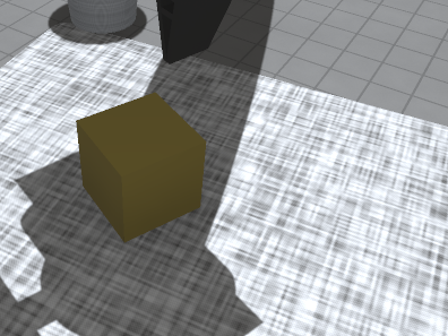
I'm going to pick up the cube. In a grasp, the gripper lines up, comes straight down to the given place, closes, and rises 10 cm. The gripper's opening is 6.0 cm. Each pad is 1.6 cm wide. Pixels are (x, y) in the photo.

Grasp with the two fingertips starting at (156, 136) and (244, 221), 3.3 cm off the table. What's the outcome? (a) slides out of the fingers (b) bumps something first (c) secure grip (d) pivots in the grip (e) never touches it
b
